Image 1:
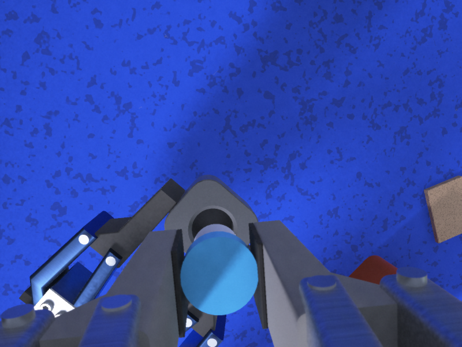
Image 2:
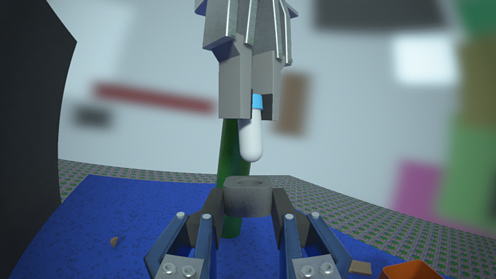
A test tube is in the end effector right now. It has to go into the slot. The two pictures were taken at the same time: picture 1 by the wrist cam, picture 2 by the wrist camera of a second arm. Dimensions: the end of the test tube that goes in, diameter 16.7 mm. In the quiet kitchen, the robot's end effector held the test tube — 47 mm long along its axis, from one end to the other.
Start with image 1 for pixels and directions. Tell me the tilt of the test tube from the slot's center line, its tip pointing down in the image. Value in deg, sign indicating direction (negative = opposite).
5
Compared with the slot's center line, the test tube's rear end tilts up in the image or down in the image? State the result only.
Up
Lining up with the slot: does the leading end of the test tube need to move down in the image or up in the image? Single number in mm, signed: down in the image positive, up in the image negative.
-1.6
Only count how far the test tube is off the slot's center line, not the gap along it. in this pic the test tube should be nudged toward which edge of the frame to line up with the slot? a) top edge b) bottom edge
a
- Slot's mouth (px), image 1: (212, 230)
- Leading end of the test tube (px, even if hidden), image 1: (215, 242)
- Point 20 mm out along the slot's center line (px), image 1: (213, 243)
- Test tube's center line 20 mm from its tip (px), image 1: (216, 253)
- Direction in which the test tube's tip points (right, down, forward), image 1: [-0.07, 0.01, 1.00]
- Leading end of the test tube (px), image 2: (252, 162)
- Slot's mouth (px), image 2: (249, 181)
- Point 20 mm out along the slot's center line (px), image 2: (249, 154)
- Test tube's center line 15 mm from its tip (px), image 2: (250, 141)
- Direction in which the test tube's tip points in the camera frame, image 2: [0.06, 1.00, -0.02]
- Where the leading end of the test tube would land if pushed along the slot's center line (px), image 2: (252, 181)
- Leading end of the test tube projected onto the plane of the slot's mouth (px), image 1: (214, 233)
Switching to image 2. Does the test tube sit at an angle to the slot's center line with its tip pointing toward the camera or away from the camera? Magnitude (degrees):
Toward, 4 degrees
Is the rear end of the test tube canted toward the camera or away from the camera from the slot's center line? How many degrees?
Away, 4 degrees
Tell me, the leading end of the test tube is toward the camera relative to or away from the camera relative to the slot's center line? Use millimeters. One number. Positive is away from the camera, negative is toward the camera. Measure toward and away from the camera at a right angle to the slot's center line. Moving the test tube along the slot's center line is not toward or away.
-0.6
